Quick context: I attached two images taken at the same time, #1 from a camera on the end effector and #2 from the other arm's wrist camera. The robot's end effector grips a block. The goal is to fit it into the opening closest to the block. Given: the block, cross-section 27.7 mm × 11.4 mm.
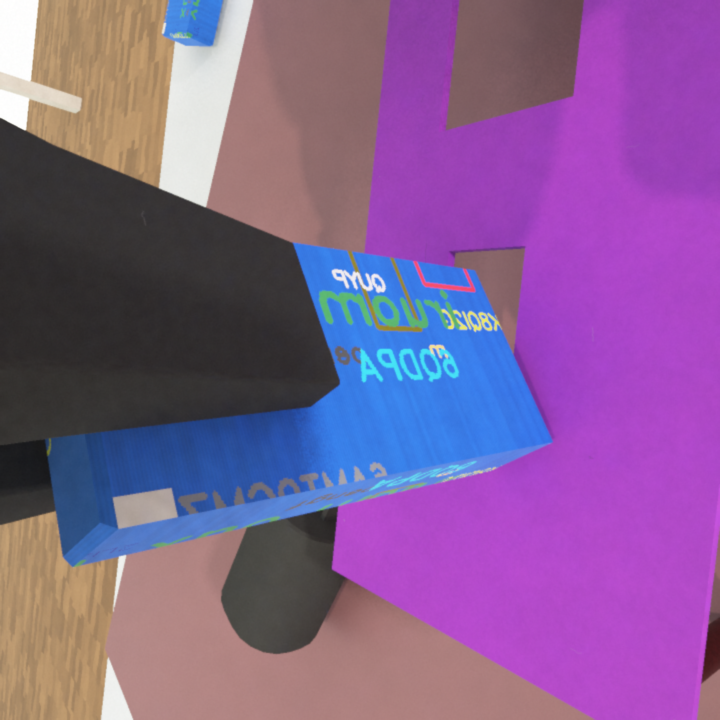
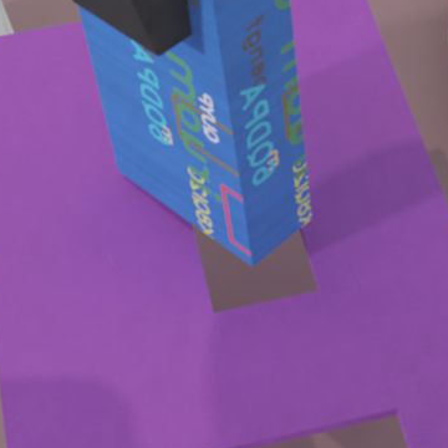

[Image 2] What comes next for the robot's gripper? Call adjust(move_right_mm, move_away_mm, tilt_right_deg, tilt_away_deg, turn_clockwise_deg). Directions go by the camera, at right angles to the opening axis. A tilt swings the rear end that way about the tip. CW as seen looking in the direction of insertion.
adjust(3.9, -2.7, 2, -4, 32)
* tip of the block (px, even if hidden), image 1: x=486, y=369
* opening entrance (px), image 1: x=474, y=347
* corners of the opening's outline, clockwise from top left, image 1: x=448, y=251, x=525, y=245, x=502, y=455, x=429, y=437
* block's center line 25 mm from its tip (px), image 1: x=363, y=373
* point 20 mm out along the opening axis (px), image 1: x=380, y=336
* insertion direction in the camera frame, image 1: [0.75, 0.06, 0.66]
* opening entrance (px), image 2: x=243, y=215
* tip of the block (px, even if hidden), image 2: x=213, y=198
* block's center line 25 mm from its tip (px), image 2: x=190, y=66
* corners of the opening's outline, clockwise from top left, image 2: x=173, y=145, x=270, y=127, x=320, y=290, x=213, y=313
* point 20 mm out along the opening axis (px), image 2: x=234, y=118
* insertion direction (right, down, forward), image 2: [-0.03, 0.64, 0.77]
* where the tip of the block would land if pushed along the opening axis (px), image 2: x=214, y=203
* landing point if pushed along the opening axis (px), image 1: x=490, y=369
